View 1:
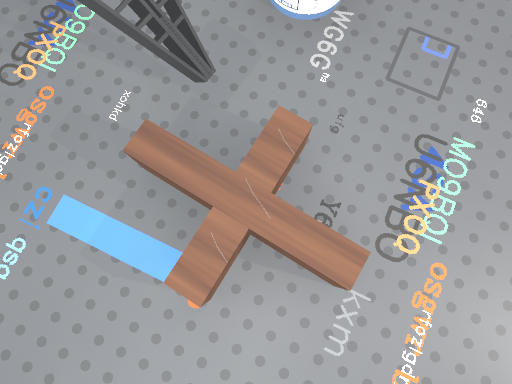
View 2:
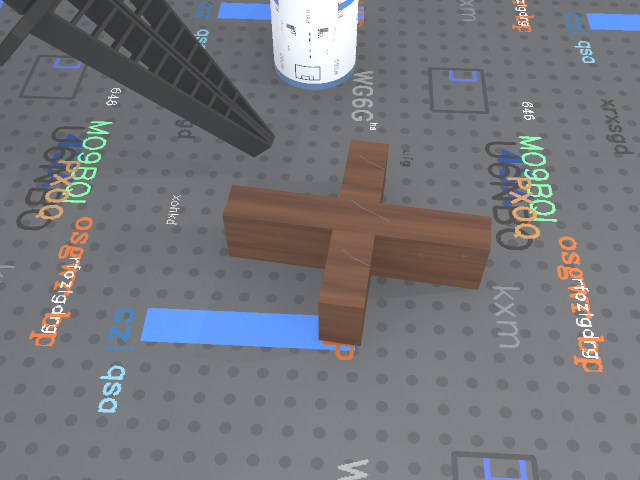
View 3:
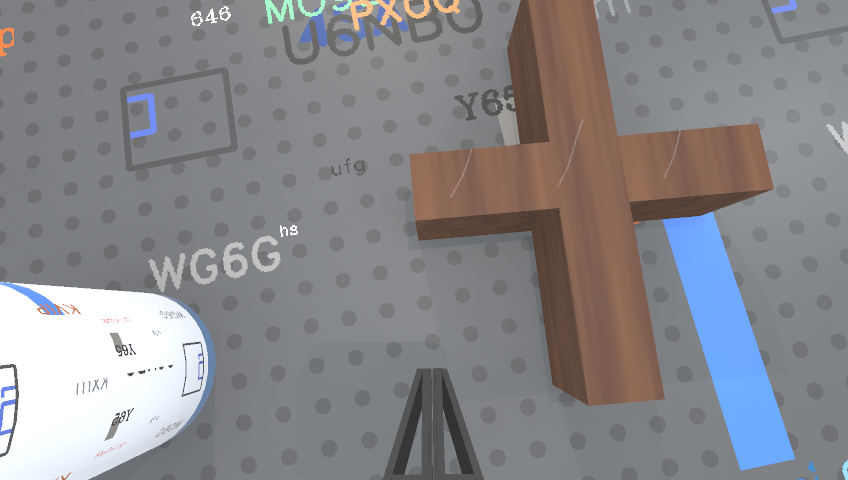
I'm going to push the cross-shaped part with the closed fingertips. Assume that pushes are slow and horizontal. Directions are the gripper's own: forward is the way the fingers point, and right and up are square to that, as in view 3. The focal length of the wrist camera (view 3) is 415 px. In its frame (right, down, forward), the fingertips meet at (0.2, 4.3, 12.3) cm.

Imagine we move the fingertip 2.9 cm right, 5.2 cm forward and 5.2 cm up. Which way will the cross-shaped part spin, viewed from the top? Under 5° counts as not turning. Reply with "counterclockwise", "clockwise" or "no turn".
clockwise

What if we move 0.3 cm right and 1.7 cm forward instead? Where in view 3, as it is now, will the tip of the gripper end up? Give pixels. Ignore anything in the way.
(440, 340)

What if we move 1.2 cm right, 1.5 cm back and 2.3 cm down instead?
(472, 476)
